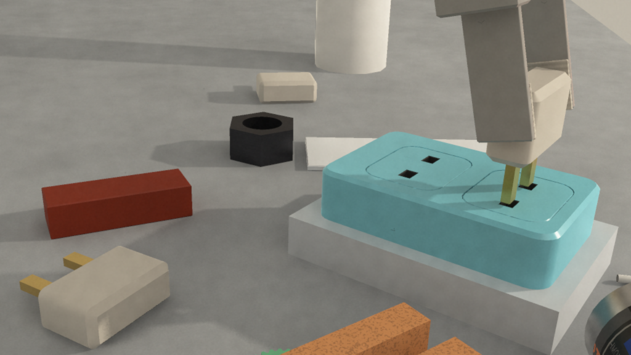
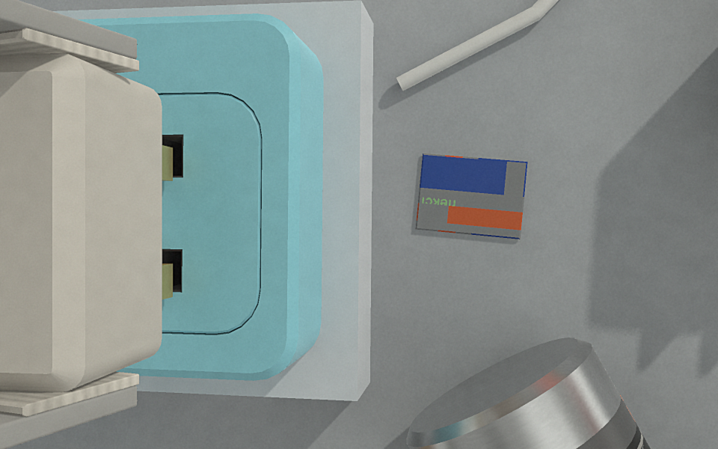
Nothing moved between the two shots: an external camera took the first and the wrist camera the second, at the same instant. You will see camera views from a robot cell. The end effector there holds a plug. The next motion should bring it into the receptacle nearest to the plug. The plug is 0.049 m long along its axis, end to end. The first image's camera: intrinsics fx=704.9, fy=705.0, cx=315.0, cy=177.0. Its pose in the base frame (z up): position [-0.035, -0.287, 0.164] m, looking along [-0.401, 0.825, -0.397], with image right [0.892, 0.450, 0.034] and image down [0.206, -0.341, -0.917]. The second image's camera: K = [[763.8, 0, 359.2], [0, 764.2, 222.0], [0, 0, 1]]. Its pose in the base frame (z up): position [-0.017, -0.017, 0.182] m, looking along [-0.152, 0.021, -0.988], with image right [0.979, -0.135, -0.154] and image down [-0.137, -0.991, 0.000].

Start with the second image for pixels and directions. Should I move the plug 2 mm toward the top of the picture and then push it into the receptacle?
Yes. It's already straight, so go ahead.
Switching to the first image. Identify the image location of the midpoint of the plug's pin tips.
(517, 192)
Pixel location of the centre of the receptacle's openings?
(518, 193)
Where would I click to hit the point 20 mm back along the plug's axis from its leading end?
(524, 147)
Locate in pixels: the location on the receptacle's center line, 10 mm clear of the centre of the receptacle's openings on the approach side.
(522, 172)
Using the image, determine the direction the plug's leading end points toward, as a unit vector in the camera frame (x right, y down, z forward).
[-0.03, 0.92, 0.40]
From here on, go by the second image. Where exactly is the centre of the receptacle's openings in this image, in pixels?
(167, 213)
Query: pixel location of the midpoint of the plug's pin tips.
(163, 222)
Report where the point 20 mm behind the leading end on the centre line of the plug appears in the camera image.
(114, 222)
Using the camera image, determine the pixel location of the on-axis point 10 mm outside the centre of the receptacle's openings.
(145, 212)
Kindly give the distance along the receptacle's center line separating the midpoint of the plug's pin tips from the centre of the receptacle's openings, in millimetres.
1
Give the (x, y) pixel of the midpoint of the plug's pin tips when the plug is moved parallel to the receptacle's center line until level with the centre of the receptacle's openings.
(166, 222)
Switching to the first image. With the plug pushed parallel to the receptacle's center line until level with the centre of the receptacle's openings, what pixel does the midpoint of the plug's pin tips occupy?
(516, 195)
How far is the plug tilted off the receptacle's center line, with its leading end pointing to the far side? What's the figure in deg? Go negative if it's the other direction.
0
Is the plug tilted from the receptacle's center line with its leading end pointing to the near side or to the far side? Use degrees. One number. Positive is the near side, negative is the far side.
0
